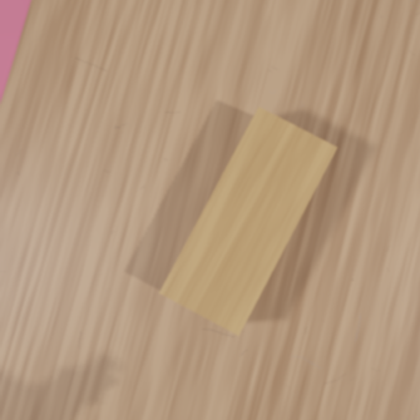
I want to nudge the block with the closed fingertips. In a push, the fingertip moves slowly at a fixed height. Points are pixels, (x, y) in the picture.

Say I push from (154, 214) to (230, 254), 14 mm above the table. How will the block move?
It slides, and turns counterclockwise by about 35° (seen from above).
